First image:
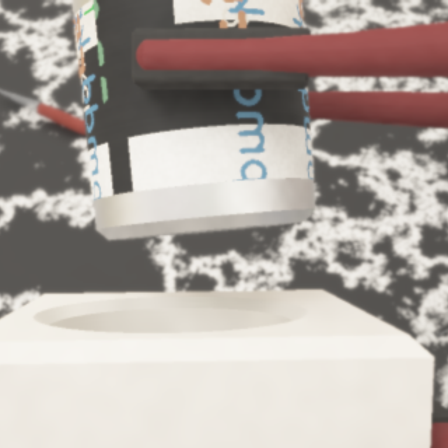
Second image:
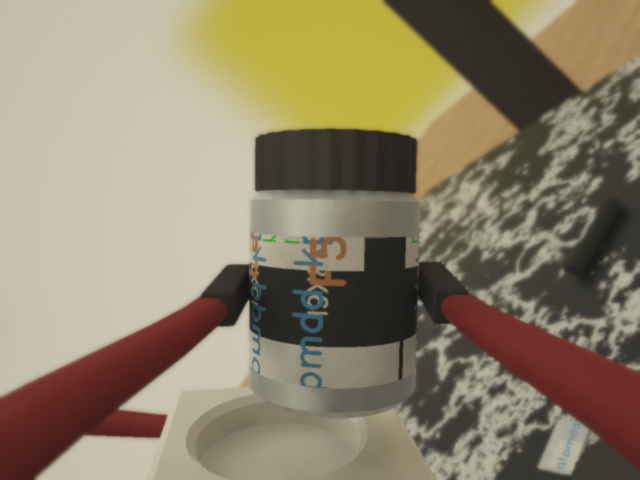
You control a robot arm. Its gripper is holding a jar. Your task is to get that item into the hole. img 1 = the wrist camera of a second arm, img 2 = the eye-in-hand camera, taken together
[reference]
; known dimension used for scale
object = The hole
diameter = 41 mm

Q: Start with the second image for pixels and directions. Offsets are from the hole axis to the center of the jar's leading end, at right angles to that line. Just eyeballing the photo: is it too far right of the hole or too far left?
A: It's too far right.
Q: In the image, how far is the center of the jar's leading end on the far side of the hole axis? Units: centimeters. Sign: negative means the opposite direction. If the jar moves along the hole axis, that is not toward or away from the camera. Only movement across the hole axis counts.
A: -0.52
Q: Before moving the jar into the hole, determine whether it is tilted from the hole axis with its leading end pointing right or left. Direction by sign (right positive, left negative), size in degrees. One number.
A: -1
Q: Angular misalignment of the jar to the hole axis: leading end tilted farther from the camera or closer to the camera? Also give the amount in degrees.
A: Closer, 4°
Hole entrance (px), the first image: [171, 311]
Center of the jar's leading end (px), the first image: [206, 231]
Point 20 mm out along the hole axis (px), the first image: [168, 188]
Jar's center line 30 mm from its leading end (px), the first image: [191, 58]
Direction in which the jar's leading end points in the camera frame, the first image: [0.09, 0.99, 0.13]
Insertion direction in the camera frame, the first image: [0.02, 0.99, 0.16]
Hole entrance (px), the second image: [278, 429]
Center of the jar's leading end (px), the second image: [331, 388]
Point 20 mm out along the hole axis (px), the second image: [276, 353]
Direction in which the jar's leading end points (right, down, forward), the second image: [-0.02, 1.00, 0.06]
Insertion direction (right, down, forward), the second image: [0.01, 0.99, 0.14]
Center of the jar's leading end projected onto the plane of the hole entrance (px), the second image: [331, 438]
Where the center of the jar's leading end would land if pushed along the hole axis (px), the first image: [206, 302]
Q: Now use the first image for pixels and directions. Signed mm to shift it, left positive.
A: 6.3 mm
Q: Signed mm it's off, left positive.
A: -6.3 mm
